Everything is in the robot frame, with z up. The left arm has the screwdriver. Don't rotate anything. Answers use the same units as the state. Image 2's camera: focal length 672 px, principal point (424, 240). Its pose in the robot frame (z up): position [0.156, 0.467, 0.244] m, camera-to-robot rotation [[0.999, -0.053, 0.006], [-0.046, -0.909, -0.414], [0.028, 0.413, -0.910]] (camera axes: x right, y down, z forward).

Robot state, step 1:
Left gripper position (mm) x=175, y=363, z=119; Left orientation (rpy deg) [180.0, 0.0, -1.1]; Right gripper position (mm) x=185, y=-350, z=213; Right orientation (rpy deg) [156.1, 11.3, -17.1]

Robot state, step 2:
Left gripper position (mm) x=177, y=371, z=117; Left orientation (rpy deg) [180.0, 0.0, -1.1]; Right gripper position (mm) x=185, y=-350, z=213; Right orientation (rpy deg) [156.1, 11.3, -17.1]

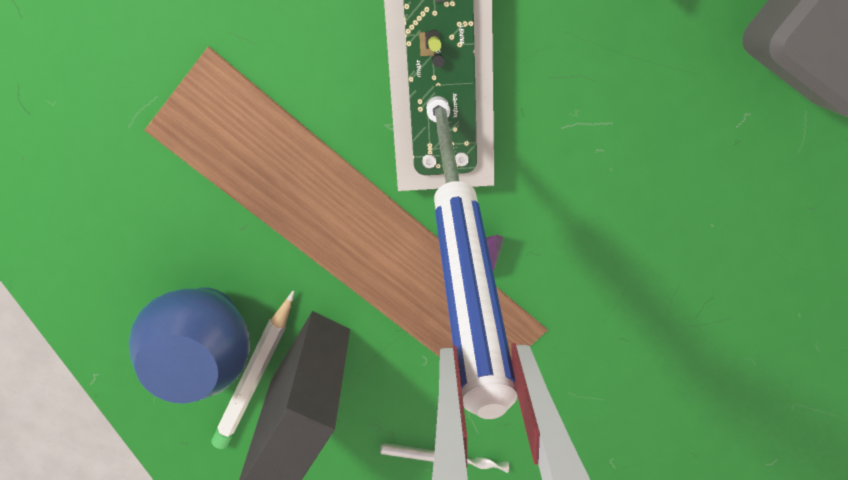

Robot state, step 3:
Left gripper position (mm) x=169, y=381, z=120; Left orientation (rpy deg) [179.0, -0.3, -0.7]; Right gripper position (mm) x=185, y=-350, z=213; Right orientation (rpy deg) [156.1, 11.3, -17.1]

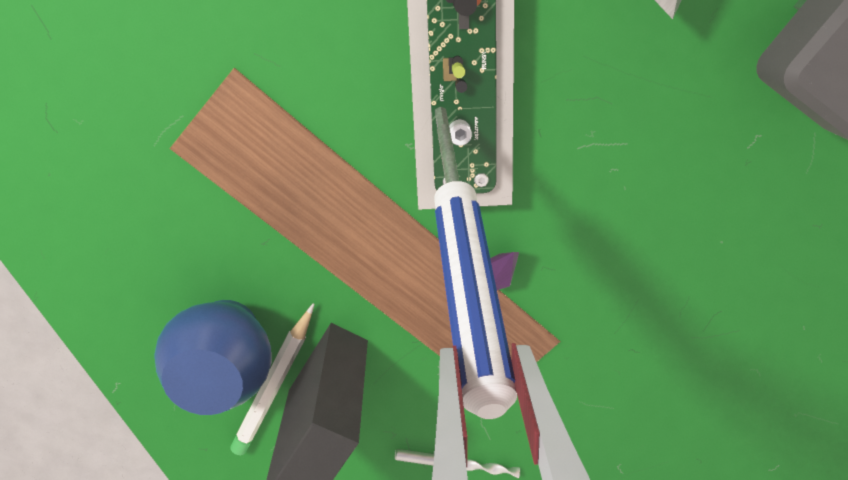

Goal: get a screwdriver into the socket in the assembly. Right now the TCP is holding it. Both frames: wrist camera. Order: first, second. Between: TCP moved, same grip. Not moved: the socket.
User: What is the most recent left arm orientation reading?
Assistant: [179.0, -0.3, -0.7]

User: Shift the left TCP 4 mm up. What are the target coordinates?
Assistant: x=169, y=381, z=124
